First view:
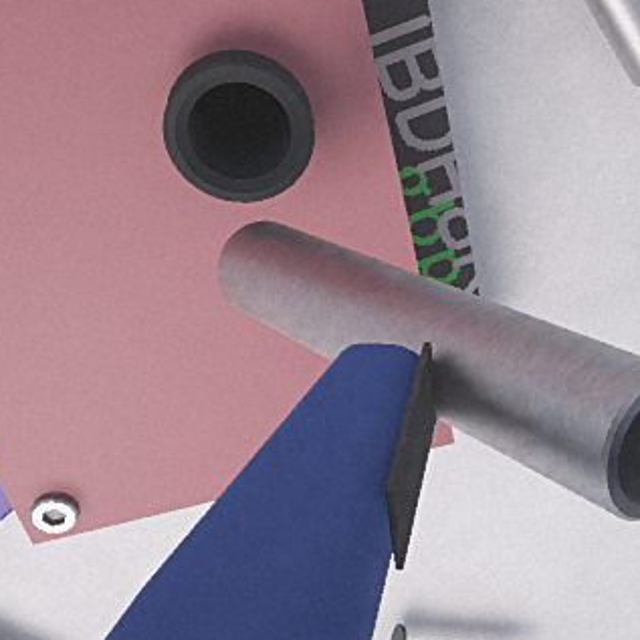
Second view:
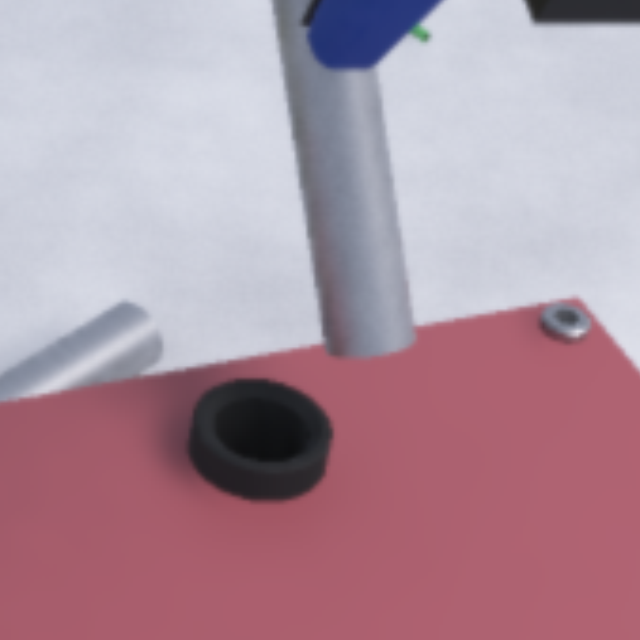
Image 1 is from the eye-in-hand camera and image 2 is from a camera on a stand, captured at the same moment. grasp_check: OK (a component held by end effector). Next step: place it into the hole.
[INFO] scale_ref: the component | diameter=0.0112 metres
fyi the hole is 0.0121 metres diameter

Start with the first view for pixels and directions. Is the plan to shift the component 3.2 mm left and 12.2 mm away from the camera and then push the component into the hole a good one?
No. That move goes the wrong way. Tilt the component's rear end 26 degrees left and 14 degrees away from the camera, pivoting on its tip. Shift the component 3.2 mm left and 12.2 mm toward the camera. Then slide it straight in.
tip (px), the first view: [263, 268]
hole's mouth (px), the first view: [240, 135]
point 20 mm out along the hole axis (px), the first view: [235, 199]
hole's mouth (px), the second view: [263, 422]
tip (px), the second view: [370, 344]
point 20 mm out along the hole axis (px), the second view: [287, 298]
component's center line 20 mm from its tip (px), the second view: [347, 187]
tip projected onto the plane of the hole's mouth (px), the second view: [355, 408]
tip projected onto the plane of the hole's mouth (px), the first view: [263, 231]
